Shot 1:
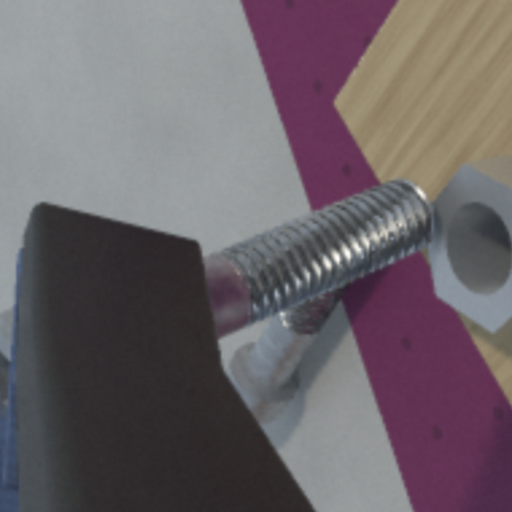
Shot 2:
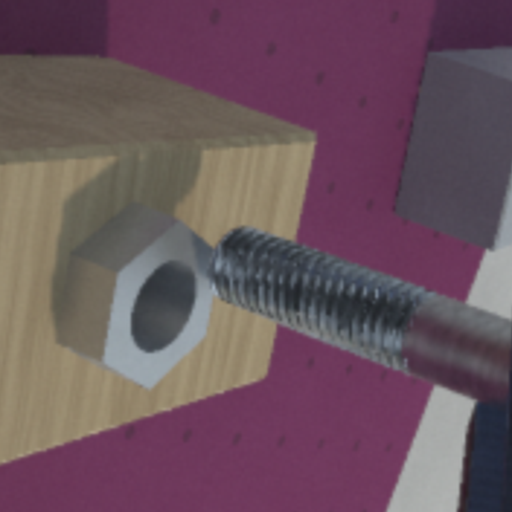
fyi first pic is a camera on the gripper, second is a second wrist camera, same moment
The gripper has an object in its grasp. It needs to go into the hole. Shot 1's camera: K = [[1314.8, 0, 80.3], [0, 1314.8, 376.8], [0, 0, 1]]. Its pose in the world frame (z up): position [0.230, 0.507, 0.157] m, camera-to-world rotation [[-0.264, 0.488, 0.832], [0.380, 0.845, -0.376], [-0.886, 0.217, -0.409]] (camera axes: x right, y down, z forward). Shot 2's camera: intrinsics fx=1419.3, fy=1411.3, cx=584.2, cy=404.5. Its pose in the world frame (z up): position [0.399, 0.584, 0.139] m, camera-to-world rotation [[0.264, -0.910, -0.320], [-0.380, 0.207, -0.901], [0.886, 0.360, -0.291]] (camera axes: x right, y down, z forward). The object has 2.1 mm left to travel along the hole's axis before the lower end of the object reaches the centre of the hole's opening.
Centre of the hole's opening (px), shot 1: x=478, y=248
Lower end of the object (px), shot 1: x=409, y=213
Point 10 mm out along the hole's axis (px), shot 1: x=414, y=263
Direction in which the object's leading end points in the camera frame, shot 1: [0.84, -0.37, 0.40]
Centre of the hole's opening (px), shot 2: x=164, y=306
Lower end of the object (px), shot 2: x=236, y=263
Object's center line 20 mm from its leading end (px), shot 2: x=364, y=311
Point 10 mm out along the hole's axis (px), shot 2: x=234, y=336
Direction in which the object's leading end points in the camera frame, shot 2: [-0.84, -0.32, 0.44]
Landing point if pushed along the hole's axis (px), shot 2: x=222, y=257
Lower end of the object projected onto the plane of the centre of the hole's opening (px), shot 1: x=422, y=210
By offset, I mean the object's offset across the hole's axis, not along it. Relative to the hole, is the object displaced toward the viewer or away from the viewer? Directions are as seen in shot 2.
Away from the viewer
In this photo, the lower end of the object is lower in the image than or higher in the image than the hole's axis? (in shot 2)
Higher
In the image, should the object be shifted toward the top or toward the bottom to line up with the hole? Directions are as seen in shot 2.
Toward the bottom
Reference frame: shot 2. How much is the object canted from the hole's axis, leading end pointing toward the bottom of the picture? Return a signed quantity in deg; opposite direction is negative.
+1
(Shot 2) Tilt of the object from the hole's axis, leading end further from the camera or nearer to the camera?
Further
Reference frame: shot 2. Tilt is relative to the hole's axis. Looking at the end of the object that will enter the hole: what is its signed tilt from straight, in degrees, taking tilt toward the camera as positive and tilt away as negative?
-9°
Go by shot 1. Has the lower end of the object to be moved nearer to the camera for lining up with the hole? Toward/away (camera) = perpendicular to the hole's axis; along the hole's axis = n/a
Yes
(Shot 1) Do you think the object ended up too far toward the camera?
No
